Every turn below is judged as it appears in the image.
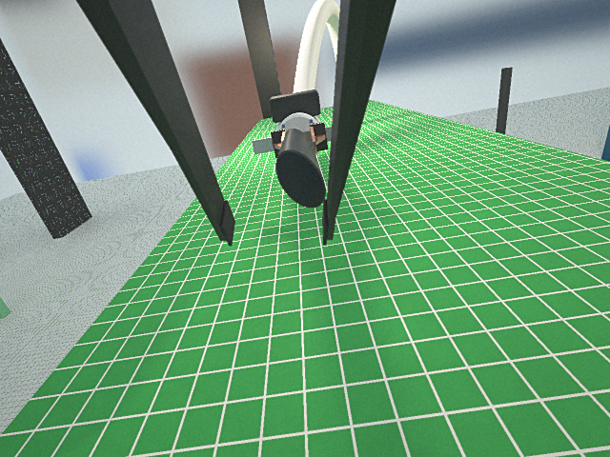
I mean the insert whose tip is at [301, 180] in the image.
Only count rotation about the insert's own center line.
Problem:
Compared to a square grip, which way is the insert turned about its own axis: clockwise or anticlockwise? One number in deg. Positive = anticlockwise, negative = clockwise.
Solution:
25

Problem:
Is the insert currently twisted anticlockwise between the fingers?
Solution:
yes
